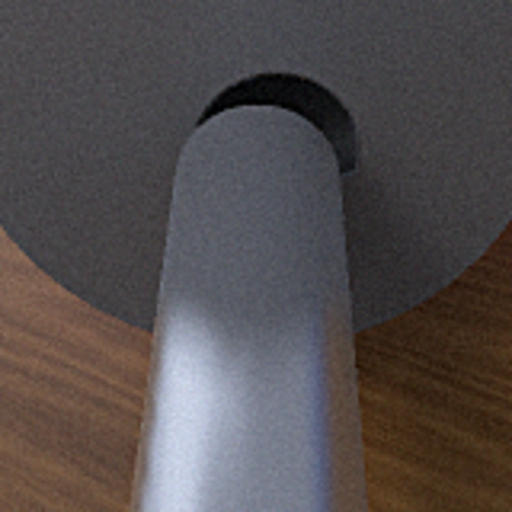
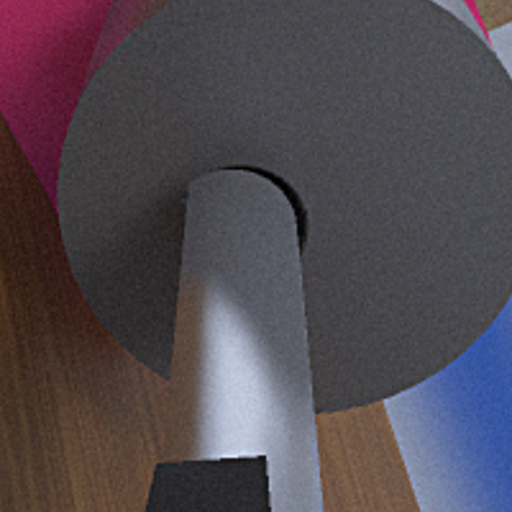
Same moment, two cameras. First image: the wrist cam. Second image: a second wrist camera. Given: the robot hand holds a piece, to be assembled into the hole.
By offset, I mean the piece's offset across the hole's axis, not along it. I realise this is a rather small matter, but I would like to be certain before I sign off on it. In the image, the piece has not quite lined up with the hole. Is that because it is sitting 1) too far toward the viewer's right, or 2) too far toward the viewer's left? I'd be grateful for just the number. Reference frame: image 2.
2

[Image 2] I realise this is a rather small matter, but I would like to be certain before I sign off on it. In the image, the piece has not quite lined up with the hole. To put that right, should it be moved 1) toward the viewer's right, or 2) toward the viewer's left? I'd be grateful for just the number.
1

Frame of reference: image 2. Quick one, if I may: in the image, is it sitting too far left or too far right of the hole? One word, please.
left

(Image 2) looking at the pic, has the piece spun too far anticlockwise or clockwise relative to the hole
clockwise

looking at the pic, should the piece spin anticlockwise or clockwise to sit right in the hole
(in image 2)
anticlockwise

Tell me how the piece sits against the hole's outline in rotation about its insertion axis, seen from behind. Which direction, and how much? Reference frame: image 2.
Clockwise, 21 degrees

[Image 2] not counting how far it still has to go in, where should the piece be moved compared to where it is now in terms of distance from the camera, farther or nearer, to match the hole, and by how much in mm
farther, 2 mm

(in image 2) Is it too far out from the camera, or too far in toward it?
Too far in toward the camera, 2 mm.

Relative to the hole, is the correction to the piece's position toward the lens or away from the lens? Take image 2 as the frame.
Away from the lens
